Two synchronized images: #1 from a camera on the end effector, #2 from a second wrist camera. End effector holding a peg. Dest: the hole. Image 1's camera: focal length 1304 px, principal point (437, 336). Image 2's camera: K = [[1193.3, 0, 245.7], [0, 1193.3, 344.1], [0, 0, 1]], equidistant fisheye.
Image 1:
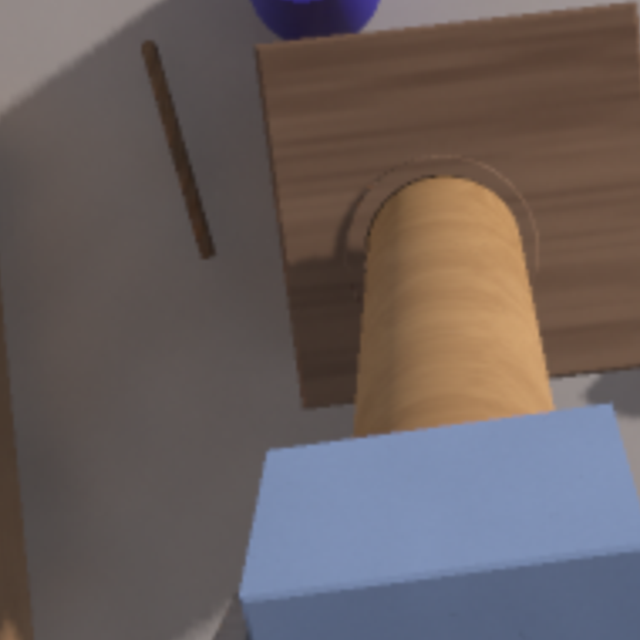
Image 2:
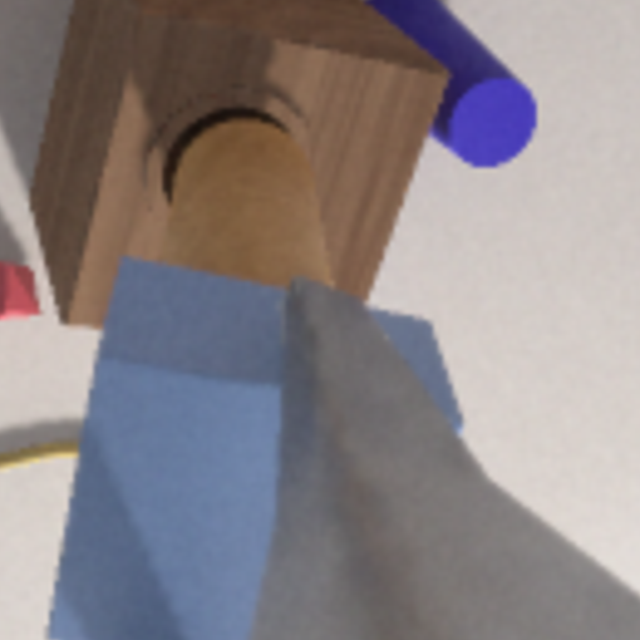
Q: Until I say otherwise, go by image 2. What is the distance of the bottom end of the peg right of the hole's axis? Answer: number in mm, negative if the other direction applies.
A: +1.1
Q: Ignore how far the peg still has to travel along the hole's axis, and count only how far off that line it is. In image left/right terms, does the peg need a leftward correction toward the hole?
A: Yes
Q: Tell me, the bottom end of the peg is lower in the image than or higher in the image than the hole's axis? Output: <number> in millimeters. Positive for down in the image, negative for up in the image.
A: +0.6
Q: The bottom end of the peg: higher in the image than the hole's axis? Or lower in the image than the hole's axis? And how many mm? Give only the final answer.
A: 0.6 mm lower
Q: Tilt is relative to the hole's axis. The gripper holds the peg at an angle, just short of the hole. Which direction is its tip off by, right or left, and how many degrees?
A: Right, 15.3 degrees
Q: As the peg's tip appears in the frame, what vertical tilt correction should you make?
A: Tip tilted up
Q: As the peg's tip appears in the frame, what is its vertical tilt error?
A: Tip tilted down
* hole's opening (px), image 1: (442, 253)
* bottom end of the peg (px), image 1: (444, 249)
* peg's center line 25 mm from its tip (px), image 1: (447, 301)
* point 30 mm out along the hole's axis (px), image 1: (450, 267)
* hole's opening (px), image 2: (231, 172)
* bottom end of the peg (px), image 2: (244, 186)
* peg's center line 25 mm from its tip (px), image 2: (244, 225)
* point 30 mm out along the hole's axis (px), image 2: (270, 234)
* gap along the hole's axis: 6.4 mm
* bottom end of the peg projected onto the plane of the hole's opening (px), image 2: (236, 174)
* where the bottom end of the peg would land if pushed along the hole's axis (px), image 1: (442, 247)
